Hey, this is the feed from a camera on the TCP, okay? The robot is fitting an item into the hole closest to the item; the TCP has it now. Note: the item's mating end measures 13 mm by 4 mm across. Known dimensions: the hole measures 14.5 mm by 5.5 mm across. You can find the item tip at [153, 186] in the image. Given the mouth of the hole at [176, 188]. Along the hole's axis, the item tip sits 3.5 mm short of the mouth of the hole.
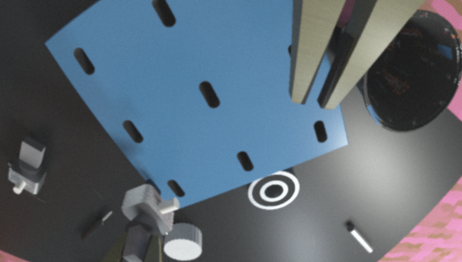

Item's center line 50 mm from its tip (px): [139, 260]
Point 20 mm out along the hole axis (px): [173, 213]
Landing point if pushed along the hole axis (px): [154, 182]
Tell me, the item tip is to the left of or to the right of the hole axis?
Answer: Left
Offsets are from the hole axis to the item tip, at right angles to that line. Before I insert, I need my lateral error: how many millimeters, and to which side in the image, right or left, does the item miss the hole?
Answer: 13.2 mm, left
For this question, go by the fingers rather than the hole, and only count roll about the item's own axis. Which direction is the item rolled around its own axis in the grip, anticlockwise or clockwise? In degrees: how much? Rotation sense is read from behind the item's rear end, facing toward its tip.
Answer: Anticlockwise, 24°
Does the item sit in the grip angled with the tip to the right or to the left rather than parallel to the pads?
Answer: Left
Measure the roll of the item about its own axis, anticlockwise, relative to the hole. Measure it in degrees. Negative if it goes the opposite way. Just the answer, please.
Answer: -1
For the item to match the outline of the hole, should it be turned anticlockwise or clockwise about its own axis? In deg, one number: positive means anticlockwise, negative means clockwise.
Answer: 1
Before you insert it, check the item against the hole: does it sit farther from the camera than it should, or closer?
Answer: Closer
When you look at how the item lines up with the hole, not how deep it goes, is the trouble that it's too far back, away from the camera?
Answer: No
